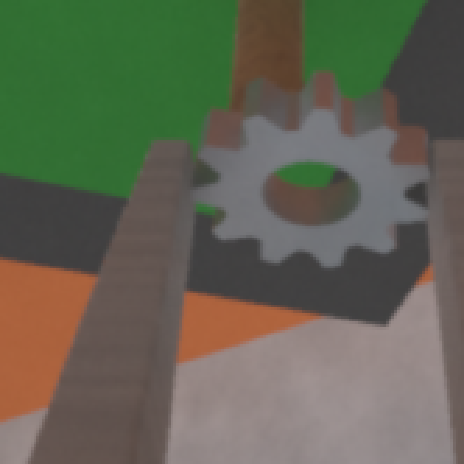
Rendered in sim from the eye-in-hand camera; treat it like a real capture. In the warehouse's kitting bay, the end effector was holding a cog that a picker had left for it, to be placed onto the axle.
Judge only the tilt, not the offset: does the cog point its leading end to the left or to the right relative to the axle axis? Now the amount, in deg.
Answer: 3 degrees right
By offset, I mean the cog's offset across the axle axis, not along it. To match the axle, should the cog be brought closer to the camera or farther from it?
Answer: Farther
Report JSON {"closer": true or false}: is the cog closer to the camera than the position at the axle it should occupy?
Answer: {"closer": true}
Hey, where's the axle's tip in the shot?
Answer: (267,108)
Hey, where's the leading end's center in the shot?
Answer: (312,156)
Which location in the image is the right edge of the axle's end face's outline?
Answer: (304,108)
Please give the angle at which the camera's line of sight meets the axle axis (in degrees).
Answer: 45
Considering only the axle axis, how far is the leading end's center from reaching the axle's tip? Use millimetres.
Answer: 12.7 mm
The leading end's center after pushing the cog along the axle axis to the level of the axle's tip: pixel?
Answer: (311,102)
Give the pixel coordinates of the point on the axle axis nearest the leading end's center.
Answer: (265,162)
